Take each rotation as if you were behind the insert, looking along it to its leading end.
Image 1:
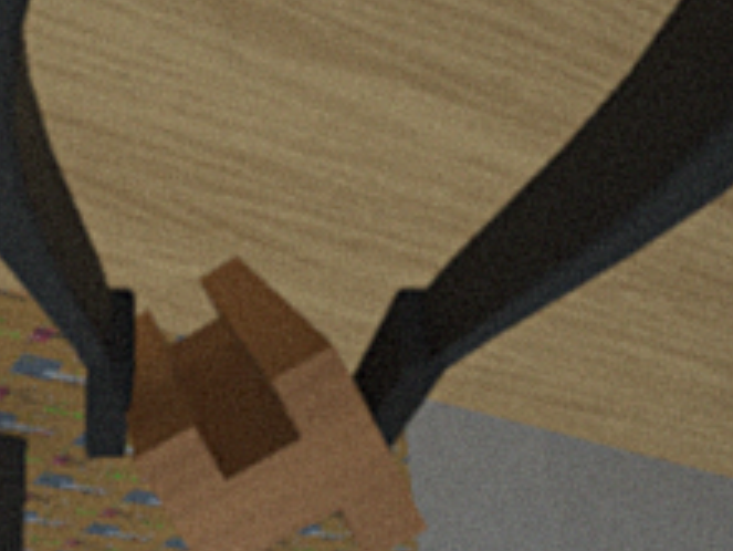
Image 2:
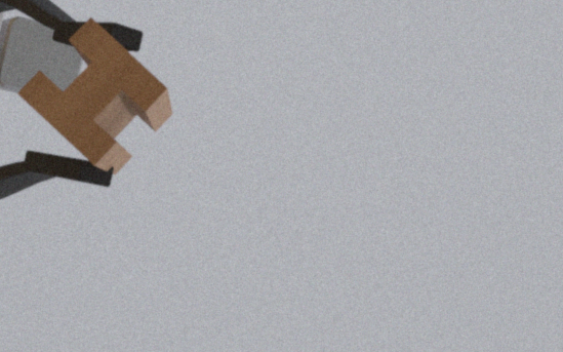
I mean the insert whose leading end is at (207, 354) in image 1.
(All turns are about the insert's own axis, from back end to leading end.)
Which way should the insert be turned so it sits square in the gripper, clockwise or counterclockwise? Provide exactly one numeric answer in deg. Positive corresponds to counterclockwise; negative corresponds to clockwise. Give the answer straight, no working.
-31.3

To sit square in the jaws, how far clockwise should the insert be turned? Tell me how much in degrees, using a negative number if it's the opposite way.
+31.3
